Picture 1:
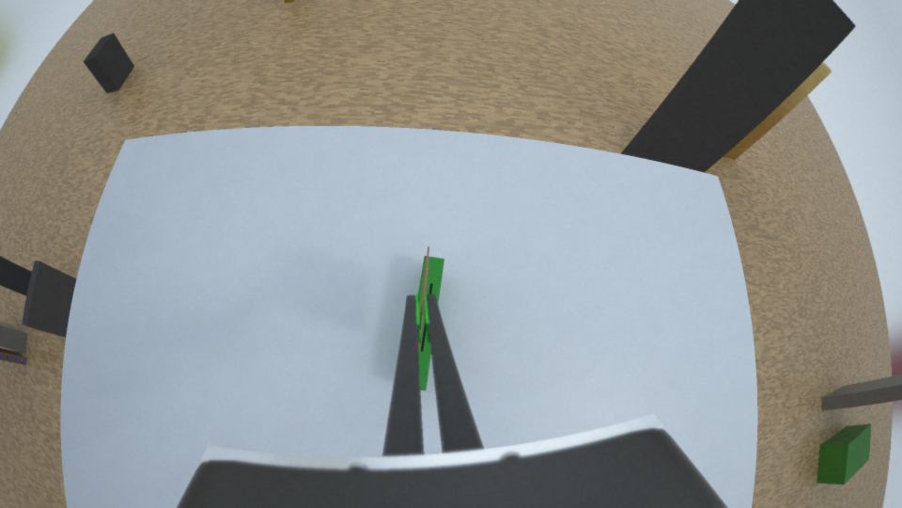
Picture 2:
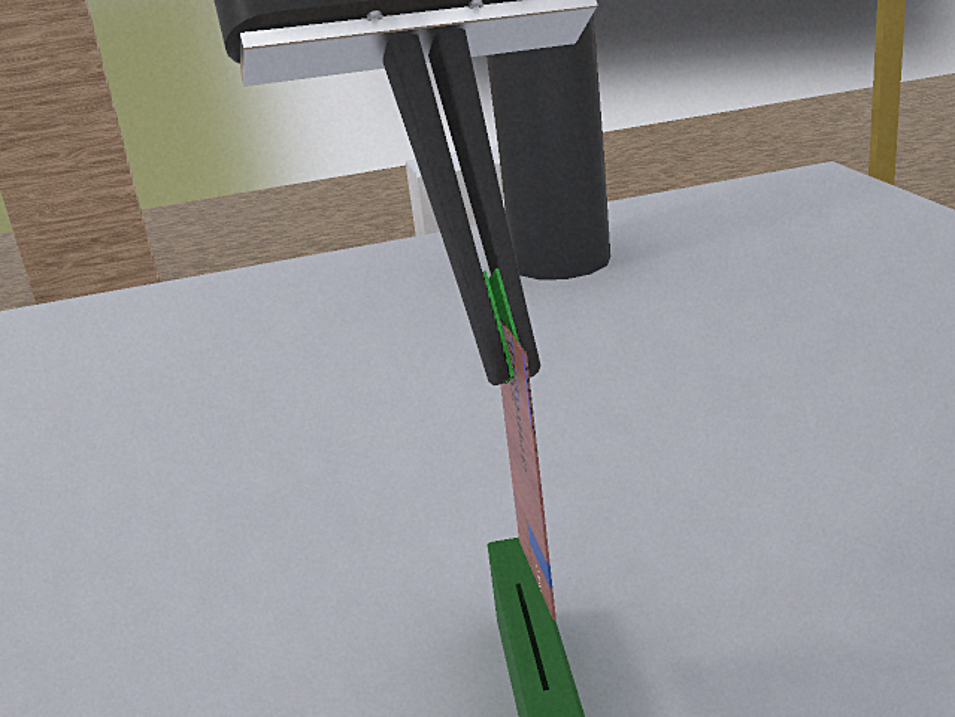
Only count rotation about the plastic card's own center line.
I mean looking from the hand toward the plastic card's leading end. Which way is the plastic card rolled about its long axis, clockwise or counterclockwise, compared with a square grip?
Clockwise
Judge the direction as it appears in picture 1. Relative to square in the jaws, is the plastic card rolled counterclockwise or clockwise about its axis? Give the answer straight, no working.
Clockwise
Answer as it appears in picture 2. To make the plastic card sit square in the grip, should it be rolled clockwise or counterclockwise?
Counterclockwise
